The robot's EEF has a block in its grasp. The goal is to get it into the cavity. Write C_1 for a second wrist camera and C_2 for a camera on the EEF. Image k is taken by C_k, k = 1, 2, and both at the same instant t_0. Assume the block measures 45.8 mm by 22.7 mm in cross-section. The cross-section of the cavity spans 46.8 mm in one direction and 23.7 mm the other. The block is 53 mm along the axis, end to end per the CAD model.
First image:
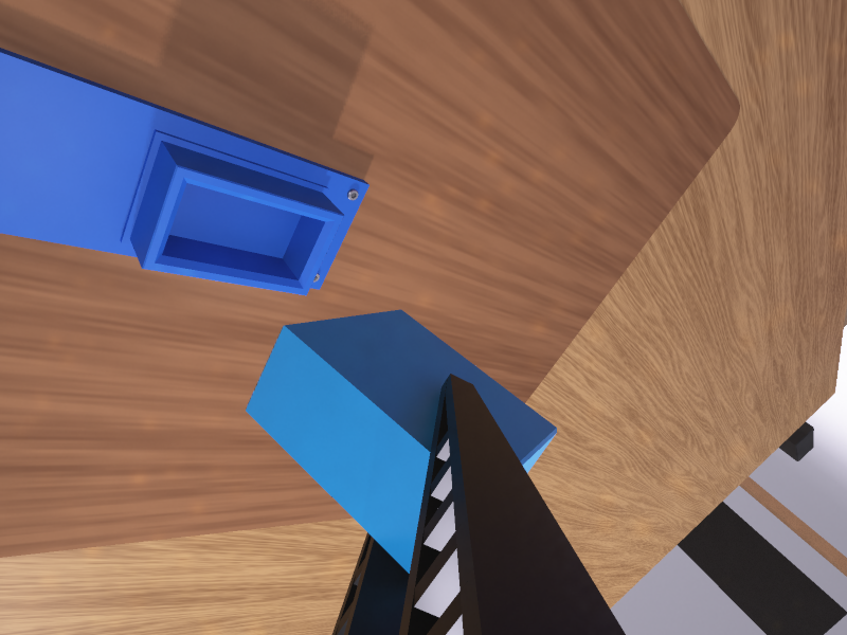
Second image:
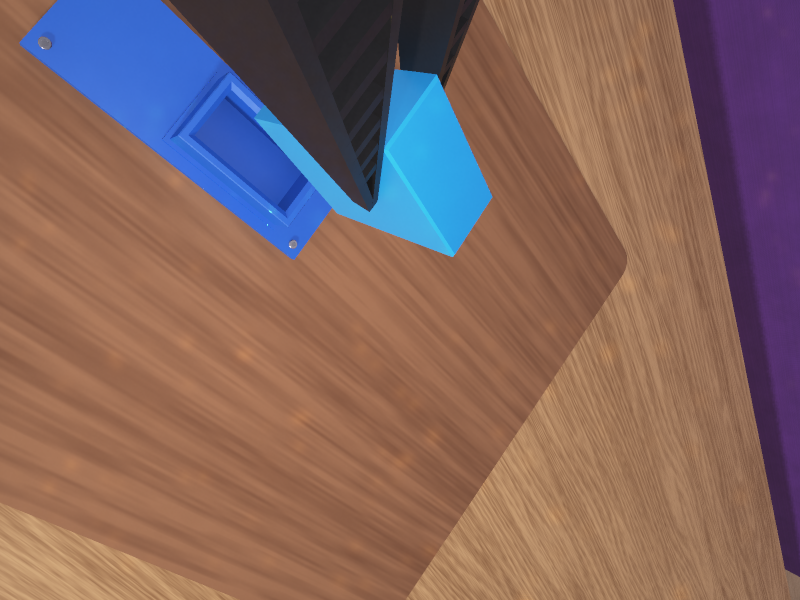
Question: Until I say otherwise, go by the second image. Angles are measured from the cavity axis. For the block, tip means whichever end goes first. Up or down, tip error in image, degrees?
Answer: Up 15°
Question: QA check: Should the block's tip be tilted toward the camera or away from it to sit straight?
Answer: The tip should be tilted 13° away from the camera.
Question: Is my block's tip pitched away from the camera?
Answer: No.
